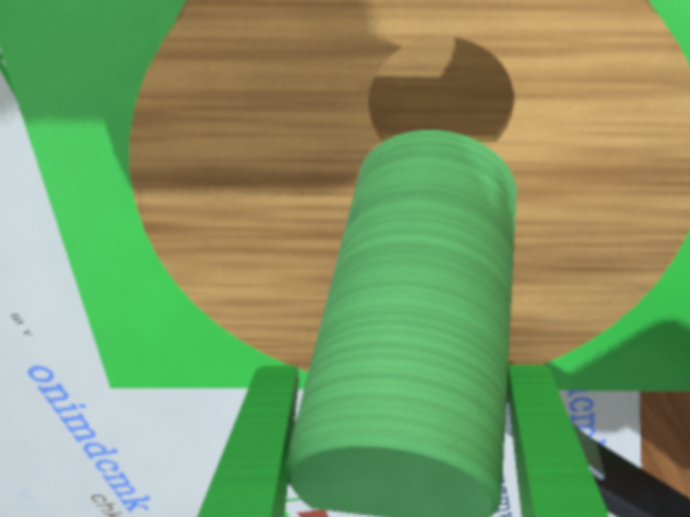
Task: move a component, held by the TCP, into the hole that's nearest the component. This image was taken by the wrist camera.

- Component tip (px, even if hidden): (437, 187)
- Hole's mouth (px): (441, 104)
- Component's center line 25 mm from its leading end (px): (421, 289)
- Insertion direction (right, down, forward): [-0.01, -0.61, 0.79]

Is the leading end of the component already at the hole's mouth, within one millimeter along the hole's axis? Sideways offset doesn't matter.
No
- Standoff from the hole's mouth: 29.1 mm
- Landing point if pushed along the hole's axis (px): (432, 111)

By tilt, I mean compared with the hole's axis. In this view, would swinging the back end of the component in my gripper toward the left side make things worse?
Yes

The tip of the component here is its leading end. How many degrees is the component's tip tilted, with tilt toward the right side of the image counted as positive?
9°

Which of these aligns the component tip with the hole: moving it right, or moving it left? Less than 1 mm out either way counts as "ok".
Right

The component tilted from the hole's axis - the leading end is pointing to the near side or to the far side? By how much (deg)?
8 degrees to the near side

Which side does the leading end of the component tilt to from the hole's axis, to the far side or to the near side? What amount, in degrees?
8 degrees to the near side

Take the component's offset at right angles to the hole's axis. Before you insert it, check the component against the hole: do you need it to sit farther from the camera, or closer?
Closer

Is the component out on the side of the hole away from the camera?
Yes

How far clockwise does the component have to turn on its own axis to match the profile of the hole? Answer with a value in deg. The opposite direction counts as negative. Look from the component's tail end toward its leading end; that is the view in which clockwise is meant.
1
